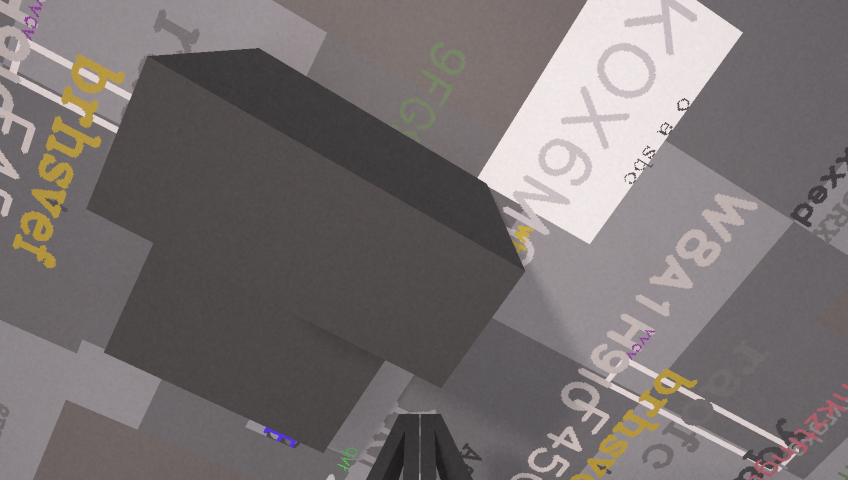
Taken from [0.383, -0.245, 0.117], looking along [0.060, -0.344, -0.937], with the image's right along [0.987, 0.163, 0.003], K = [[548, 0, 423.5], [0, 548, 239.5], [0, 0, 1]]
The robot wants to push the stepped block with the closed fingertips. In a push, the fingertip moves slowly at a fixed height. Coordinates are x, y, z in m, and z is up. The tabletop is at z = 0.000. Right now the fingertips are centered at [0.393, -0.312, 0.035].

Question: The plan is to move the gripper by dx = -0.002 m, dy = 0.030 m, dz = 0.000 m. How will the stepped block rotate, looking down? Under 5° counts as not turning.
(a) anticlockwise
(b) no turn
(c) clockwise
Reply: a
